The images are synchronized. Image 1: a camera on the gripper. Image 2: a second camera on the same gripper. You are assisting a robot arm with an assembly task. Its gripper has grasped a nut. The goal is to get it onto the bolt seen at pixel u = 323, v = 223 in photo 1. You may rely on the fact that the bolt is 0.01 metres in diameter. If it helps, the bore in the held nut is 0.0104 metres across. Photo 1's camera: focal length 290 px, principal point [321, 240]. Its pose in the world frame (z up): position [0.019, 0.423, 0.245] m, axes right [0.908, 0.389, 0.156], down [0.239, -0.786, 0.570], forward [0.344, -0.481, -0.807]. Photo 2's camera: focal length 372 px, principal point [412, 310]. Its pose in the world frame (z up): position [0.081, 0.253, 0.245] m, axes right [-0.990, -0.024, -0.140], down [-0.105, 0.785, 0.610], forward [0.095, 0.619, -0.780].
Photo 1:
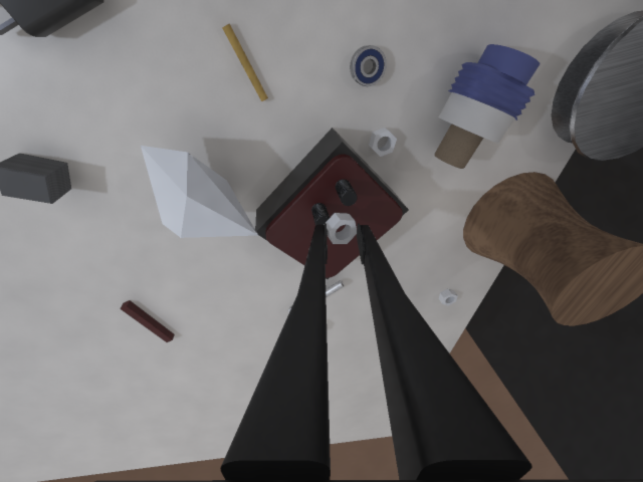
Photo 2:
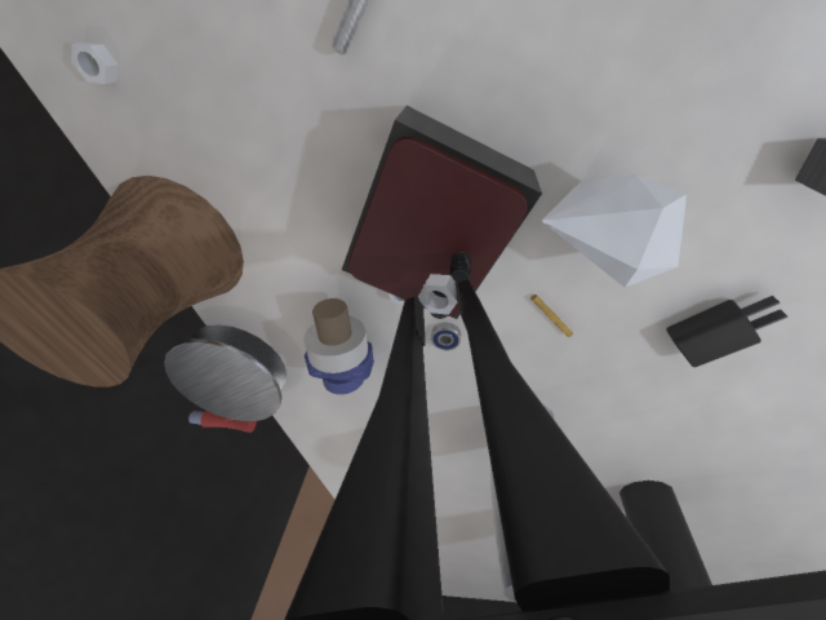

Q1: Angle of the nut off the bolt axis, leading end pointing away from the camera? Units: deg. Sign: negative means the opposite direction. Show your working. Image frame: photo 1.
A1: Leading end at [338, 224]
10 mm back along its center line: [344, 233]
If it were straight, that would be at [341, 234]
The difference has a component of 0.8 px further from the camera
At about 1.42 px/mm, that's 0.8 / 1.42 = 0.6 mm
Its back end leans asin(0.6 / 10) = 3° that way, so its leading end points nearer to the camera
Answer: -3
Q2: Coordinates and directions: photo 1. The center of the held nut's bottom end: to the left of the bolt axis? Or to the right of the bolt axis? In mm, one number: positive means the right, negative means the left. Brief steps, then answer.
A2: Leading end at [338, 224], bolt at [323, 223]
Gap along the axis ≈ 3.4 mm
Pushed straight on, it lands at [336, 221]
Its miss has a component of 13.3 px to the right
Scale that way ≈ 1.66 px/mm
Offset = 13.3 / 1.66 = 8.0 mm
Answer: 8.0
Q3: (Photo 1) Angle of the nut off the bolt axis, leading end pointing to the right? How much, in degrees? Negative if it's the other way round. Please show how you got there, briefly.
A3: Leading end at [338, 224]
10 mm back along its center line: [344, 233]
If it were straight, that would be at [341, 234]
The difference has a component of 3.1 px to the right
At about 1.77 px/mm, that's 3.1 / 1.77 = 1.8 mm
Its back end leans asin(1.8 / 10) = 10° that way, so its leading end points to the left
Answer: -10
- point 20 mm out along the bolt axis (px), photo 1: [329, 242]
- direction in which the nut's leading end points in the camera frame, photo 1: [-0.33, -0.55, 0.77]
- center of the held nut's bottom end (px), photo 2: [442, 288]
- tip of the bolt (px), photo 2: [459, 279]
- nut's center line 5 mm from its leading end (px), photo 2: [439, 295]
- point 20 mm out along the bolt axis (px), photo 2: [457, 305]
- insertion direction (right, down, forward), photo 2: [0.14, -0.61, 0.78]
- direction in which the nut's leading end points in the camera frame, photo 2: [0.31, -0.63, 0.71]
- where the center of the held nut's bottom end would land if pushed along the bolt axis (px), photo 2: [442, 284]
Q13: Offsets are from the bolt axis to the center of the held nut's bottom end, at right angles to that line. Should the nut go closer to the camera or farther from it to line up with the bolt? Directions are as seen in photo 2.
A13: Closer
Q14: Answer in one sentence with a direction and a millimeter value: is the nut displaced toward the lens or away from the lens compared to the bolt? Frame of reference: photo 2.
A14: It is displaced 3.6 mm away from the lens.
